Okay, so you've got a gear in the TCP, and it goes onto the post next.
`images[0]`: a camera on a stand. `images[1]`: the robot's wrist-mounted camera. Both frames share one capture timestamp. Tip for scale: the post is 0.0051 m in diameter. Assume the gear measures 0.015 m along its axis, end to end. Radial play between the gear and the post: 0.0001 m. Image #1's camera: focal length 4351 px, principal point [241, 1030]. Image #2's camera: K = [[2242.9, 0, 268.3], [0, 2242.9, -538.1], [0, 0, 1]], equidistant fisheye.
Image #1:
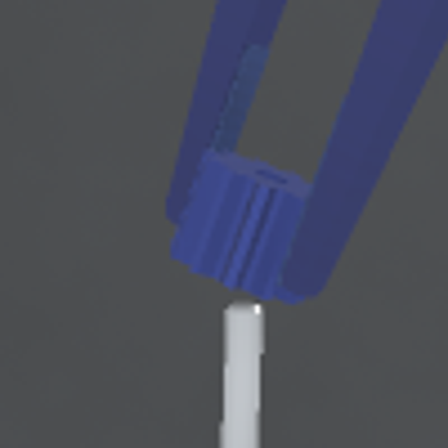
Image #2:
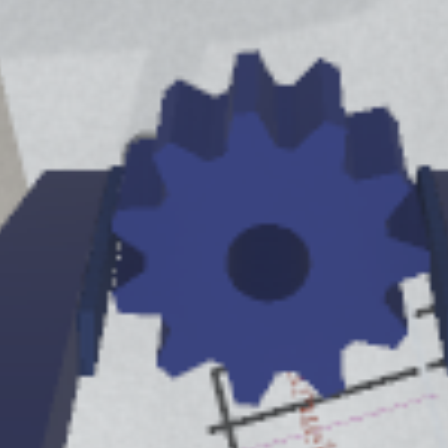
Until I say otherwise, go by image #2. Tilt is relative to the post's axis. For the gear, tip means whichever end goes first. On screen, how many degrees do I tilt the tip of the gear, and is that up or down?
12°, down
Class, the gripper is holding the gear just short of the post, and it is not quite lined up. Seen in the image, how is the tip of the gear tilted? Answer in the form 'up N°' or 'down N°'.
up 12°
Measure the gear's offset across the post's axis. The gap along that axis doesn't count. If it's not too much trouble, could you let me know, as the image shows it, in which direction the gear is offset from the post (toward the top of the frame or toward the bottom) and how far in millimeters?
Toward the top of the frame, 3 mm
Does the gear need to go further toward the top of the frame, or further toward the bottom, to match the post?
Further toward the bottom
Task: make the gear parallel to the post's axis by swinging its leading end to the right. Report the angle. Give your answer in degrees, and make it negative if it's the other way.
-13
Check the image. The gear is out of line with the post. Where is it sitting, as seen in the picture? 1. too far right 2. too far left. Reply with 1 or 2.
2
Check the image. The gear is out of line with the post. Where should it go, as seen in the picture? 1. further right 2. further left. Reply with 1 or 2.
1
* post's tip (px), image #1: [245, 304]
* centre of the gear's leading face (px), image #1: [235, 276]
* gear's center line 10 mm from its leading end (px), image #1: [259, 210]
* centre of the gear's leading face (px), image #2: [268, 189]
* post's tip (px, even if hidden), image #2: [266, 219]
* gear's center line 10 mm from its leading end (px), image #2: [268, 236]
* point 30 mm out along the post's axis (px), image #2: [378, 276]
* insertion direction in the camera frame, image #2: [-0.22, 0.21, 0.95]
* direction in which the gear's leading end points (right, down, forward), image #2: [0.00, 0.00, 1.00]
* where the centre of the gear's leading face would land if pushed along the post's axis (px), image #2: [254, 182]
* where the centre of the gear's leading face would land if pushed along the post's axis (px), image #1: [234, 307]
